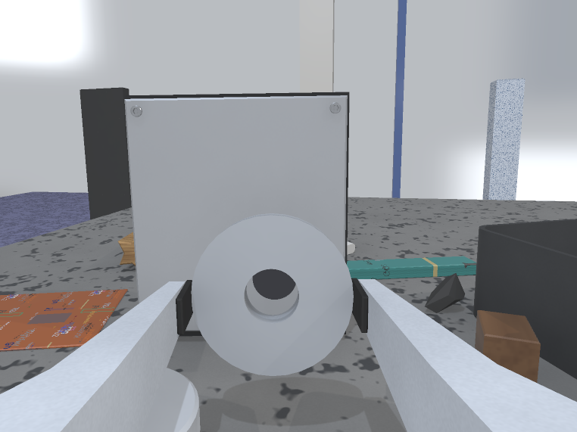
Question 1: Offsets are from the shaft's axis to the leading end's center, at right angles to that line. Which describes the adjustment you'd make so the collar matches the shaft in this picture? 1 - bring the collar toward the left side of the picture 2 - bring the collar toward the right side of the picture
2
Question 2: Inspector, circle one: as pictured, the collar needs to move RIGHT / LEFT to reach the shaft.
Right
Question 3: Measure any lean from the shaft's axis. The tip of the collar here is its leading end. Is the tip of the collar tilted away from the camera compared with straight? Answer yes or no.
yes
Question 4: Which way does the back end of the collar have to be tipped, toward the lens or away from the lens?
Away from the lens
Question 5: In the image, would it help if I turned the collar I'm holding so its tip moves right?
No
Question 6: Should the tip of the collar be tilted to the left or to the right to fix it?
The tip should be tilted to the left.
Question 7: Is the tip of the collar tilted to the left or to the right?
The tip is tilted to the right.
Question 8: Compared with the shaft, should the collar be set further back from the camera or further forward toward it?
Further back
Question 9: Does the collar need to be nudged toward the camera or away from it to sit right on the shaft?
Away from it
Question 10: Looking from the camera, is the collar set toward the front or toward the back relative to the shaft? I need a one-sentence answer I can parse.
It is set toward the front.
